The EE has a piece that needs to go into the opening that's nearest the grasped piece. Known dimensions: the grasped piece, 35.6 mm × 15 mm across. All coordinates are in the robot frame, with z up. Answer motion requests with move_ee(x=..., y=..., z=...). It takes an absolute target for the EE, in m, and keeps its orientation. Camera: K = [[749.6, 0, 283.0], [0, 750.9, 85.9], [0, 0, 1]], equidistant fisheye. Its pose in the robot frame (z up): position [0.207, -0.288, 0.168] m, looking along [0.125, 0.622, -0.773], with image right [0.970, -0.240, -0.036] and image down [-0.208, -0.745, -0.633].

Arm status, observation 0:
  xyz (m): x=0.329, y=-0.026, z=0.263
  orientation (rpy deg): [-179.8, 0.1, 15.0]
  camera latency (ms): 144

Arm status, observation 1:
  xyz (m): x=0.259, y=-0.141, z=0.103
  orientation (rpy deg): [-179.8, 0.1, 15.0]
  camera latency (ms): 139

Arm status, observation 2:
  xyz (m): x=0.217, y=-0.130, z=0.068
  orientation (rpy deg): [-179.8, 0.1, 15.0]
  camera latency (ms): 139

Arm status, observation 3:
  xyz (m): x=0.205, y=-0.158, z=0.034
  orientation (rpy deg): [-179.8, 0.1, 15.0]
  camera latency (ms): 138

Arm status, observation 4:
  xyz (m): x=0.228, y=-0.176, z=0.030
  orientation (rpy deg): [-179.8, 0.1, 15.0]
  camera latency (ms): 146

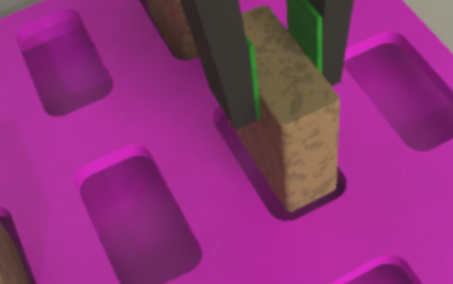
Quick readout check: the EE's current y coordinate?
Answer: -0.176 m
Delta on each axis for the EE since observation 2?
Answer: x=0.011, y=-0.046, z=-0.038
